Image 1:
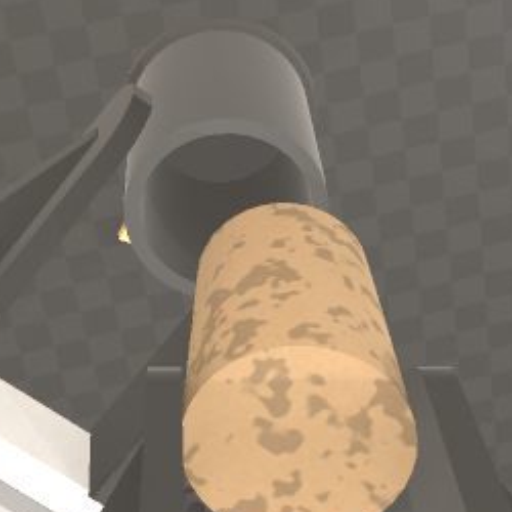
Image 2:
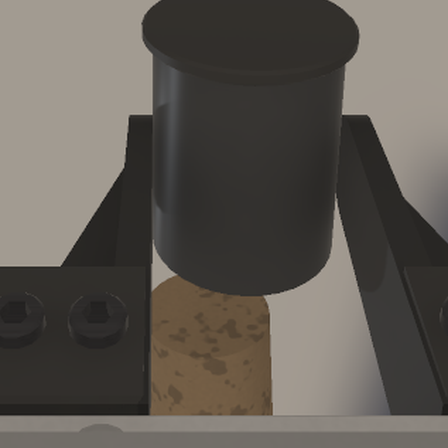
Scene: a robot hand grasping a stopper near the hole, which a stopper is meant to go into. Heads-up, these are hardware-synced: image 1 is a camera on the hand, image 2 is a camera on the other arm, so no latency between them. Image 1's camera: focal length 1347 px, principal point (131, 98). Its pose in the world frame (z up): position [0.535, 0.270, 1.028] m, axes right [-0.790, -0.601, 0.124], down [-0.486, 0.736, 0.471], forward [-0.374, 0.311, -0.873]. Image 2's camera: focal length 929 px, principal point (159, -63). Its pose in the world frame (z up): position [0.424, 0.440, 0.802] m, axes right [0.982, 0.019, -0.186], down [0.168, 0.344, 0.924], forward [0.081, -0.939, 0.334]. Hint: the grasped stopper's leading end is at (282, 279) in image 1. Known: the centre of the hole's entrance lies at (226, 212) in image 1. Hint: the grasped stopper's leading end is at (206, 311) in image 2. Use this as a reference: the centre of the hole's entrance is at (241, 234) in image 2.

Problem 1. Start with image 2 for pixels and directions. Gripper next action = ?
Move the stopper 5 mm right and 3 mm to the near side. Then push it straight in.
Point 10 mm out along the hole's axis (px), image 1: (228, 250)
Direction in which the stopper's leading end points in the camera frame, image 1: [0.06, -0.38, 0.92]
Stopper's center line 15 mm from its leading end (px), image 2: (206, 387)
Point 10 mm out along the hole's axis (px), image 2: (239, 290)
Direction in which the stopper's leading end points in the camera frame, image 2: [-0.02, -0.95, -0.31]
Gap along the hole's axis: 17 mm
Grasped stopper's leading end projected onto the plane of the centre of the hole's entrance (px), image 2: (208, 218)
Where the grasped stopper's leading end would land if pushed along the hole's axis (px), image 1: (273, 210)

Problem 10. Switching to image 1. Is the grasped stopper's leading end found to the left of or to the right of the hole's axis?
Right

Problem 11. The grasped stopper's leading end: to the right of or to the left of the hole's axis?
Right
